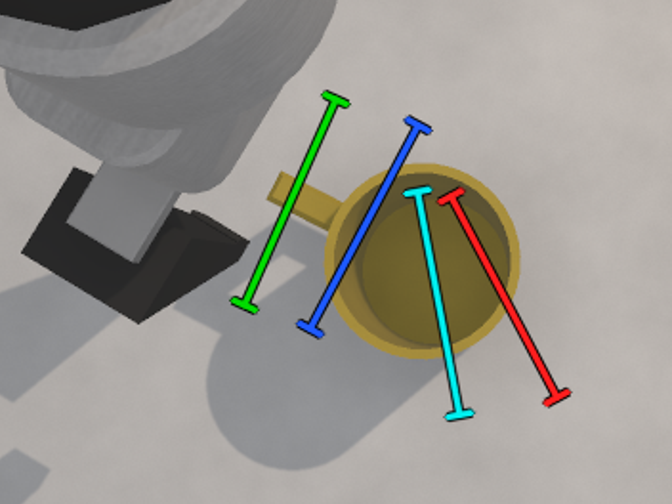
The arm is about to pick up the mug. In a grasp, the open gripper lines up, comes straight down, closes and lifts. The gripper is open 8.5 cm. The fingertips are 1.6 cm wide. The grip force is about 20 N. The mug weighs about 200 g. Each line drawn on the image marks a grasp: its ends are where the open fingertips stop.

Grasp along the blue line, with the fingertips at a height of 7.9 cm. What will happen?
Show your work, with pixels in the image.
Open fingertips: (310, 328) and (418, 125)
Way in: clear.
The fingers overlap it by 1.7 cm from their tips.
Width at the pads: 5.7 cm
Once gripped, the pads press on it head-on.
Weight: about 200 g
Center of mass: (416, 260), 2.1 cm horizontally from the middle of where it's gripped
The pads can hold that.
Answer: It's held firmly, and lifts cleanly.
